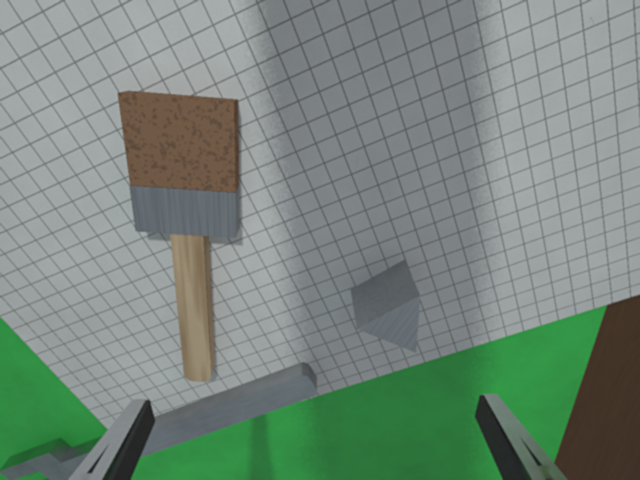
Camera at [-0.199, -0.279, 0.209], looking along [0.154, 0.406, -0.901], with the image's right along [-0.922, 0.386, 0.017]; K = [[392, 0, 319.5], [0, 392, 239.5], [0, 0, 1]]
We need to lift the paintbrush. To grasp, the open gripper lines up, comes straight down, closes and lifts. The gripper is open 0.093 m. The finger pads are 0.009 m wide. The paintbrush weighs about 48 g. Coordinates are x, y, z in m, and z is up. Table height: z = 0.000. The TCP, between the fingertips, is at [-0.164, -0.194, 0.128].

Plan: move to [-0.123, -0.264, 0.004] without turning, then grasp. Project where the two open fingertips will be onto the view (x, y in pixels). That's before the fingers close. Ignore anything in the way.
[96, 144] and [278, 143]

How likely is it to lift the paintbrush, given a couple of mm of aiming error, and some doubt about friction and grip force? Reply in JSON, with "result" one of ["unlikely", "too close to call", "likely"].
{"result": "likely"}

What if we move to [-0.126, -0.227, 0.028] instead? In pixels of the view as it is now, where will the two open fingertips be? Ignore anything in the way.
[123, 223] and [311, 221]
